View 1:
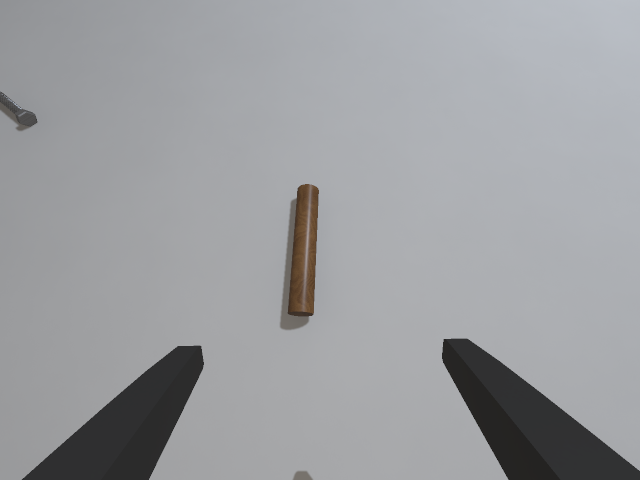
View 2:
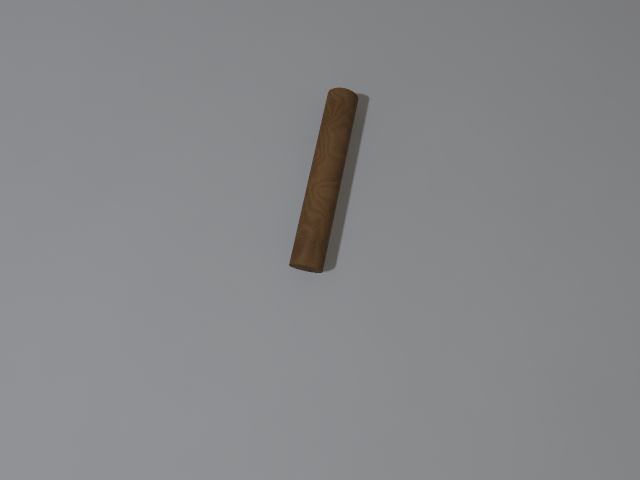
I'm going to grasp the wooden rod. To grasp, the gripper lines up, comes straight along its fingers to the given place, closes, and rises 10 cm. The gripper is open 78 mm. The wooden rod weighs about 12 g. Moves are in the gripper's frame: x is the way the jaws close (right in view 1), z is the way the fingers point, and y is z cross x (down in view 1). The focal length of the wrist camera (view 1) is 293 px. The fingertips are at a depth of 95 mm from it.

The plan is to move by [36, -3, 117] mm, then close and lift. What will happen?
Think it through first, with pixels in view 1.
Open fingertips: [315, 243] and [425, 240]
Their height above the table: 10 mm
Way in: a finger hits the wooden rod at [305, 254].
Answer: A finger hits the wooden rod on the way in.

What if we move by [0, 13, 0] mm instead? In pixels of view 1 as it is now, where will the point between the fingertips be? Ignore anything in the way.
[323, 384]

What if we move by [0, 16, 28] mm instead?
[322, 343]
